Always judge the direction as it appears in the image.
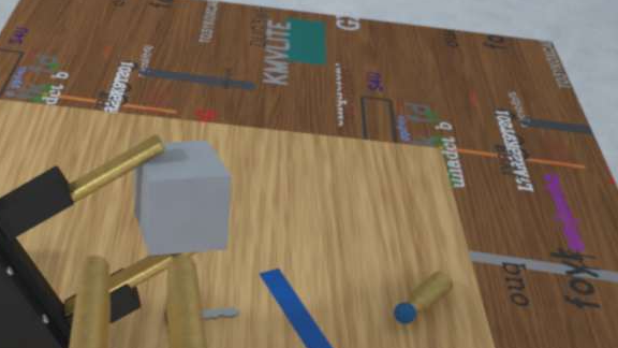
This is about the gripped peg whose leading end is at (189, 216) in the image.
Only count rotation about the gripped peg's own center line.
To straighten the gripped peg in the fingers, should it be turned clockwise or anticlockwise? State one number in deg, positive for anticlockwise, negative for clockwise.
29
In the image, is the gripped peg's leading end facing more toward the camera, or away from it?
Toward
